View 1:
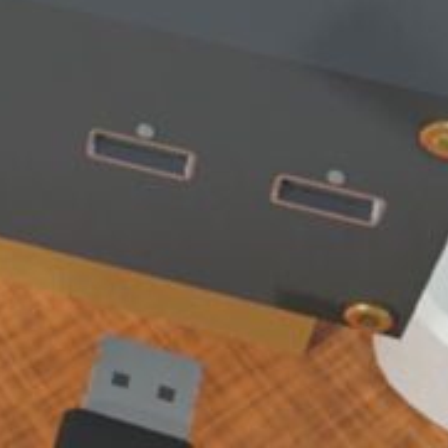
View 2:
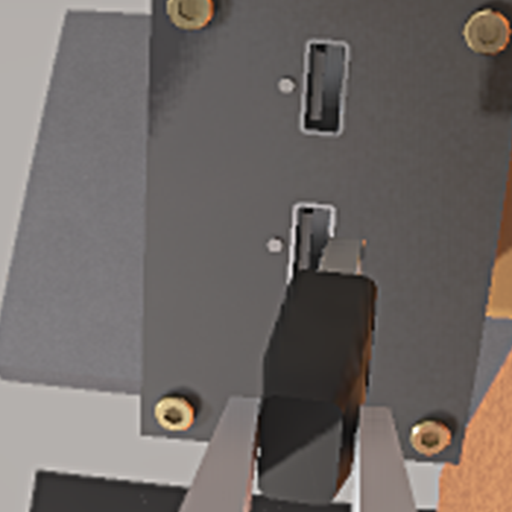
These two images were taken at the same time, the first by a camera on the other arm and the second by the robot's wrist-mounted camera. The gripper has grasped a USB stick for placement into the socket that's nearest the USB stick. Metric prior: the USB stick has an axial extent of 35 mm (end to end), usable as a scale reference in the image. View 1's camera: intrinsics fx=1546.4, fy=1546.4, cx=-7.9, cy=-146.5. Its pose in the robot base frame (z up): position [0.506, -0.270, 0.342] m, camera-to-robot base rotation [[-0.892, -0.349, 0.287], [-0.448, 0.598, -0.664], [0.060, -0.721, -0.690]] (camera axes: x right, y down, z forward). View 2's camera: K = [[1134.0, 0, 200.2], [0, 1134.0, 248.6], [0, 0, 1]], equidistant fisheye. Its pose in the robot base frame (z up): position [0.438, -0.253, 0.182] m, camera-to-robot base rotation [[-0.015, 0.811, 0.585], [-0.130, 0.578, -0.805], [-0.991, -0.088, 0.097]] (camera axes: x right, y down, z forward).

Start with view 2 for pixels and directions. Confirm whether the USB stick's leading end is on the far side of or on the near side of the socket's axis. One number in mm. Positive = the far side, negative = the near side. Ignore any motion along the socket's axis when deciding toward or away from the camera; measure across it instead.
-6.2

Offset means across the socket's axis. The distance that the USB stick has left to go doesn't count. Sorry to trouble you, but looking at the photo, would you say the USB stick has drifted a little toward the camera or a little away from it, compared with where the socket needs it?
toward

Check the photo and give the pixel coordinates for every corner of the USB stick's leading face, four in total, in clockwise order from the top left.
(327, 234), (365, 239), (357, 326), (321, 322)

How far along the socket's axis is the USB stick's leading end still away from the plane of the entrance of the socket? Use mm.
24.5 mm

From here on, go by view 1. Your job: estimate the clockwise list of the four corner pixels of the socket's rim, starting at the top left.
(94, 131), (191, 155), (185, 177), (90, 154)

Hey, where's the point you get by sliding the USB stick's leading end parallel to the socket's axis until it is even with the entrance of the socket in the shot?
(185, 185)

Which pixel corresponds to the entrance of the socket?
(140, 154)

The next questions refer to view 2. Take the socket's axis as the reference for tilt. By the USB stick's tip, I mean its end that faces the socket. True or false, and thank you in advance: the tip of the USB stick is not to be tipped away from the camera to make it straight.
False

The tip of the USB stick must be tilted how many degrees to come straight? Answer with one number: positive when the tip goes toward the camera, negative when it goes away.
-3°

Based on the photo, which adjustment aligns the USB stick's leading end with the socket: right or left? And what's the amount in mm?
Left, 4.4 mm

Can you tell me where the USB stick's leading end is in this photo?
(343, 281)

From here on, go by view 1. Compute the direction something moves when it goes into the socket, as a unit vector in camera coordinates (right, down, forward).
[0.25, -0.66, 0.71]

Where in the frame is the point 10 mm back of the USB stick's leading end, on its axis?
(132, 430)

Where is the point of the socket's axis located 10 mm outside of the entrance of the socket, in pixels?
(125, 220)

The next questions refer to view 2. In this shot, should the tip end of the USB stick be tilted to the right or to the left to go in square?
It should be tilted to the left.

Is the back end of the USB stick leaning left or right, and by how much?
Left, 6°

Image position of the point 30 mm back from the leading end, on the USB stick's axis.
(307, 421)

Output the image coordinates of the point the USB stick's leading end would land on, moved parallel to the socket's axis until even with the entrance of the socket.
(344, 208)

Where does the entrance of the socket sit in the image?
(311, 247)

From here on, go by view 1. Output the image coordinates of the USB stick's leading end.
(151, 357)

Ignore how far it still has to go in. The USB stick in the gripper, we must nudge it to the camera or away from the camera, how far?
To the camera, 4.3 mm.

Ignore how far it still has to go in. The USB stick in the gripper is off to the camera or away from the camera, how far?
Away from the camera, 4.3 mm.
